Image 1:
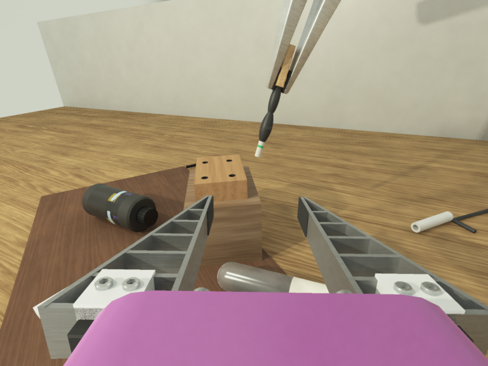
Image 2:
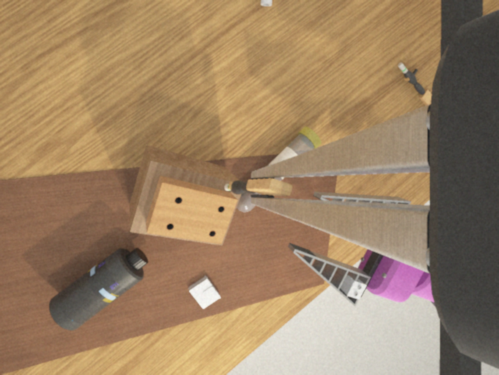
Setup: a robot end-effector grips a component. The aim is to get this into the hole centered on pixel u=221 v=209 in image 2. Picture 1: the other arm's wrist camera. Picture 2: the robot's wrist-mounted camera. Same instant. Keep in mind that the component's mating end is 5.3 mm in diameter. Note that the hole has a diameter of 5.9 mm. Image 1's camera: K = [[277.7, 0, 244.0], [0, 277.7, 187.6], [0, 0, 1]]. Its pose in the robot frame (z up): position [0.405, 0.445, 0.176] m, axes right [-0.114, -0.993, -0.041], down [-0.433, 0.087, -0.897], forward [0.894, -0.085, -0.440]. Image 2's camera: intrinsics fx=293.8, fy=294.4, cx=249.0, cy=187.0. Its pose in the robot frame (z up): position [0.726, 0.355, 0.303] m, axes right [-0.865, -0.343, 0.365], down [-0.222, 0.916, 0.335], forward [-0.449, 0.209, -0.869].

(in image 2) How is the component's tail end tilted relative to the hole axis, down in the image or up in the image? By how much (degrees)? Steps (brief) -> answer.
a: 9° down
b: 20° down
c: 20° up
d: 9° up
Leading end at (227, 187)
50 mm back along its center line: (250, 187)
If it were straight, that would be at (250, 212)
The difference has a component of 23.7 px up in the image
At about 1.42 px/mm, that's 23.7 / 1.42 = 16.7 mm
Its tail end leans asin(16.7 / 50) = 20° that way, so its leading end points down in the image
Final answer: c
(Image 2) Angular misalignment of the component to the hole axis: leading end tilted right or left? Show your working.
Leading end at (227, 187)
50 mm back along its center line: (250, 187)
If it were straight, that would be at (250, 212)
The difference has a component of 2.0 px right
At about 1.45 px/mm, that's 2.0 / 1.45 = 1.4 mm
Its tail end leans asin(1.4 / 50) = 2° that way, so its leading end points left
Final answer: left
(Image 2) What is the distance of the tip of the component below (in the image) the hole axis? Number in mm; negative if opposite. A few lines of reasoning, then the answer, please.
Leading end at (227, 187), hole at (221, 209)
Gap along the axis ≈ 13.2 mm
Pushed straight in, it lands at (222, 182)
Its miss has a component of 26.9 px up in the image
Scale that way ≈ 1.08 px/mm
Offset = 26.9 / 1.08 = 24.9 mm
Final answer: -24.9
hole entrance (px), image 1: (232, 175)
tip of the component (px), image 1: (257, 156)
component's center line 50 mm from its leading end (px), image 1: (274, 99)
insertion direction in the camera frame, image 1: [0.04, 0.90, 0.44]
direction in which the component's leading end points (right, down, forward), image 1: [-0.27, 0.92, 0.30]
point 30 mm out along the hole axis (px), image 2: (232, 224)
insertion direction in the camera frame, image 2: [-0.36, -0.33, 0.87]
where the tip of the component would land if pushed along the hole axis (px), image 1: (257, 170)
